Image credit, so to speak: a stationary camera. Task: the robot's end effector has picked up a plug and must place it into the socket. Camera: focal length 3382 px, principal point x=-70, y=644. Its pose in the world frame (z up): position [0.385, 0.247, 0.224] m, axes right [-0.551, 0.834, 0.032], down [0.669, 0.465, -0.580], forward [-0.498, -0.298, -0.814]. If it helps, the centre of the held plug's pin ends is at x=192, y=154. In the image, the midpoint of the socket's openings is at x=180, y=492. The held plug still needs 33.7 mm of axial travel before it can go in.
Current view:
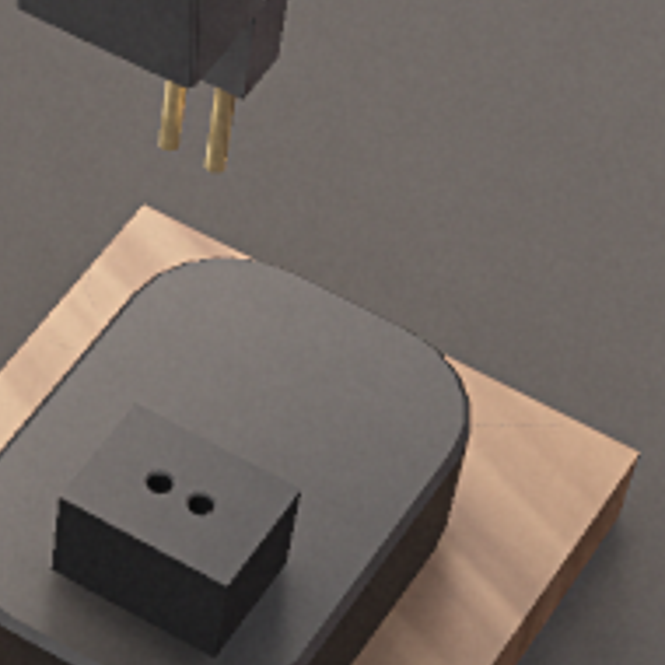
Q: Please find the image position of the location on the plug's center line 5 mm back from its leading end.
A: x=199, y=100

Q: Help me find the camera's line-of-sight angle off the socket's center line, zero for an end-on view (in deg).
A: 38°

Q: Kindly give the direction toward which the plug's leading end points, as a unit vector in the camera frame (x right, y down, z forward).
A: [-0.03, 0.58, 0.81]

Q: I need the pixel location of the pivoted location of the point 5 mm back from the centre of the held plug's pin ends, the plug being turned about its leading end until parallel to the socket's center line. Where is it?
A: x=199, y=100

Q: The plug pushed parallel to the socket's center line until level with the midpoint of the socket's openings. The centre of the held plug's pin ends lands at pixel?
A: x=148, y=474

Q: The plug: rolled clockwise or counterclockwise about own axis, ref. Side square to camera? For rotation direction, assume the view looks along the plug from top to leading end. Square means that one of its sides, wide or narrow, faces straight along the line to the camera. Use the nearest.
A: Clockwise

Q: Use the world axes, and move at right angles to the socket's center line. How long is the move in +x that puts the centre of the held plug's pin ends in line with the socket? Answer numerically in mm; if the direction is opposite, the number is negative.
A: 0.1

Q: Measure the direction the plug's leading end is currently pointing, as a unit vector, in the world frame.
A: [0.00, 0.00, -1.00]

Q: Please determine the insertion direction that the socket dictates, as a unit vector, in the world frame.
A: [0.00, 0.00, -1.00]

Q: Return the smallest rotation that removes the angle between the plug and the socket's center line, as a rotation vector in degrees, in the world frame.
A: [0, 0, 0]

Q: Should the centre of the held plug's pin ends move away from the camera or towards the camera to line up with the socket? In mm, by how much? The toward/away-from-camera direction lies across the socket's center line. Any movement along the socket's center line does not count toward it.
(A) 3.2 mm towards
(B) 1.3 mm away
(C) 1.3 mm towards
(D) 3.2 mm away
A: C

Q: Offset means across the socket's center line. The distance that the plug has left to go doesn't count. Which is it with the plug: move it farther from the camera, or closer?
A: Move it closer to the camera, 1.3 mm.

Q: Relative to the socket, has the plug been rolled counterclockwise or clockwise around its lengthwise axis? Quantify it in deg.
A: Counterclockwise, 1°

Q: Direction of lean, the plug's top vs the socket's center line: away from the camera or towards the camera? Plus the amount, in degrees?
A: 0°

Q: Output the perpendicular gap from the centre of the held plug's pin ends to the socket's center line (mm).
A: 2.8 mm
